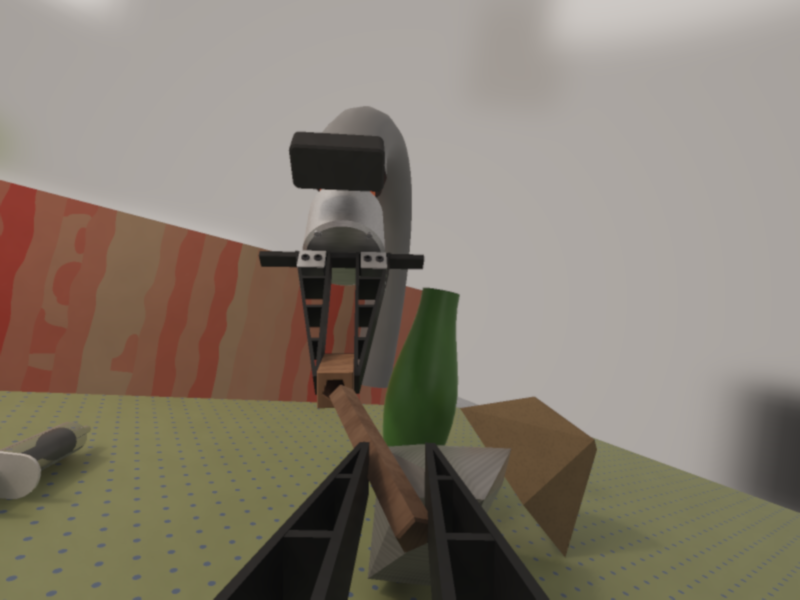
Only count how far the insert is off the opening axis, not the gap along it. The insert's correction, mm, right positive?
-3.3 mm
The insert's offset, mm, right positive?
3.3 mm
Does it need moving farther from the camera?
Yes.
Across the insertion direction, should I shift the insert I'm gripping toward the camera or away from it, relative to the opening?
I should shift it away from the camera.
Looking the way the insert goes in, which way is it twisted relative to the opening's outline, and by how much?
Clockwise, 28°
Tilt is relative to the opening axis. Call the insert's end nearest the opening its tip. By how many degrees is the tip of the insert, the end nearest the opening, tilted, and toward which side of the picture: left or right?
18° to the left
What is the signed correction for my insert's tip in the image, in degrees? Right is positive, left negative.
18°
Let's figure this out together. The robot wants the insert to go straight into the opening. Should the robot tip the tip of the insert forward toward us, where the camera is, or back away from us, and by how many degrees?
Back away from us, 7 degrees.
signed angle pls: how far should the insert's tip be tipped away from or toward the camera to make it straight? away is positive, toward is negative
+7°
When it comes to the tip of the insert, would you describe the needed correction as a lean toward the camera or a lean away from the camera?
Away
